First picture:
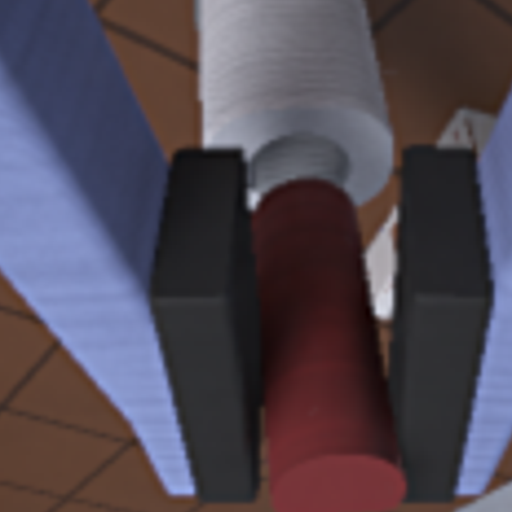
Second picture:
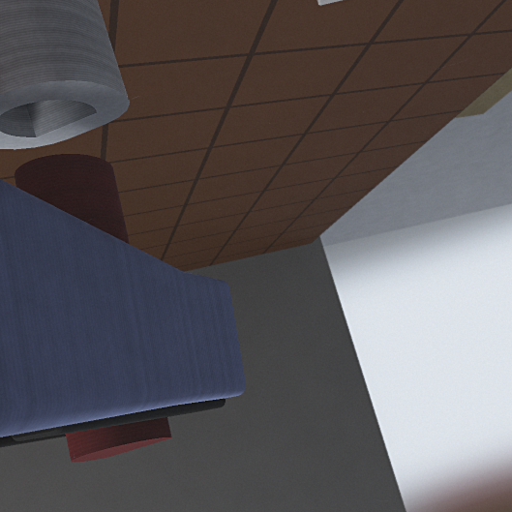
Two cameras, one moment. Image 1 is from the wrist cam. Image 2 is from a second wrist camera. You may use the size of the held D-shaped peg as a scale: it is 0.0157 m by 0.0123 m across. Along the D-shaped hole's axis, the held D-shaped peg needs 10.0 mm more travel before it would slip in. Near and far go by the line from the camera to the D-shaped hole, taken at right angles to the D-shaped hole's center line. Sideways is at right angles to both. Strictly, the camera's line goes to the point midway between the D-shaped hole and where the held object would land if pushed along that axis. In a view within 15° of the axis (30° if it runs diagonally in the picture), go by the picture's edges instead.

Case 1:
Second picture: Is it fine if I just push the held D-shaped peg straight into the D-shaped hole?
Not yet. Swing the held D-shaped peg's back end 5.1° right and 6.9° away from the camera, pivoting on its tip. Turn it 2.2° clockwise, as seen from its back end. Then push it straight in.
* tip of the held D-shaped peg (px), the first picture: (304,218)
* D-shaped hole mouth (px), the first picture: (298,171)
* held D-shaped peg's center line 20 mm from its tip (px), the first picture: (315,312)
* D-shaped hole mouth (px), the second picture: (47,119)
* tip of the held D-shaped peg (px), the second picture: (65,173)
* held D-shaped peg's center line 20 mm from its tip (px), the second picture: (87,280)
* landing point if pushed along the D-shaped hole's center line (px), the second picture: (48,119)
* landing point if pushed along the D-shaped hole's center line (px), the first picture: (298,171)

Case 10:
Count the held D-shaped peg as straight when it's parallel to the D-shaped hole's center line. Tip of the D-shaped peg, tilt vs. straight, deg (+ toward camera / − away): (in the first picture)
-8.5°
